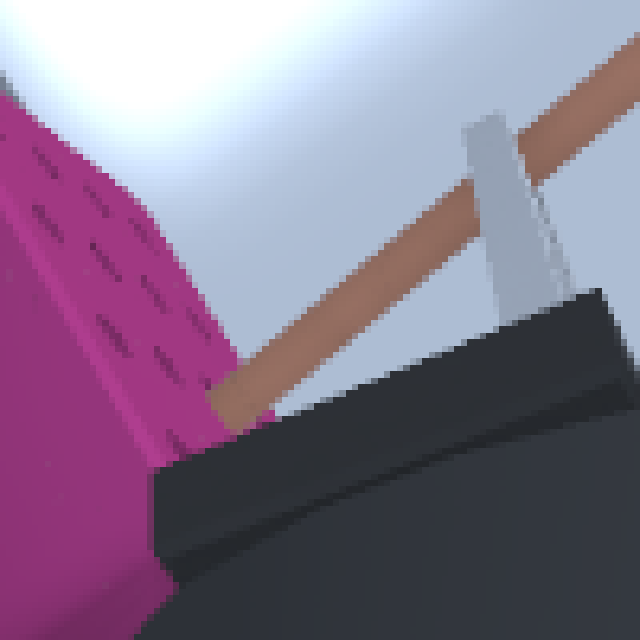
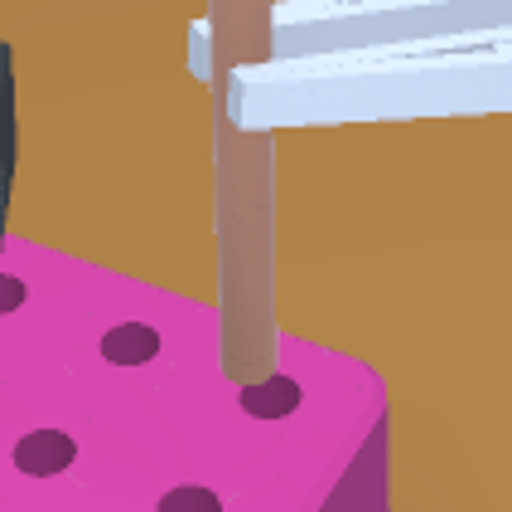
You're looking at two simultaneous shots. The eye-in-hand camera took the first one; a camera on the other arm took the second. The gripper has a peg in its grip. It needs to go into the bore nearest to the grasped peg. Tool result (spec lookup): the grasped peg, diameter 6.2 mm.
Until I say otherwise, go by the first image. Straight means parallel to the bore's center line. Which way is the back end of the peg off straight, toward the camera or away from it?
Toward the camera, by 2°.
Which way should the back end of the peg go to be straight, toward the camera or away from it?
Away from the camera, by 2°.
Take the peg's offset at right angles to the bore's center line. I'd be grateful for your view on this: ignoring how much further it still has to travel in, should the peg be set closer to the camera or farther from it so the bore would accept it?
closer
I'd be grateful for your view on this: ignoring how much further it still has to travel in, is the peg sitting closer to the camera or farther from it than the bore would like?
farther
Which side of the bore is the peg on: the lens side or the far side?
the far side
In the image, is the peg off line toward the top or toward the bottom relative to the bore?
Toward the top
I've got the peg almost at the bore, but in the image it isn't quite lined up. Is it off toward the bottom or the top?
top
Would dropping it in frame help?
Yes
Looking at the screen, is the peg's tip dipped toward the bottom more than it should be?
Yes
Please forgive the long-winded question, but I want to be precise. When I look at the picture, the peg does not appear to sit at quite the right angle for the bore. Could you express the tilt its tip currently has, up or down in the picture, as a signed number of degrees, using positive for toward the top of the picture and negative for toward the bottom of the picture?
-4°
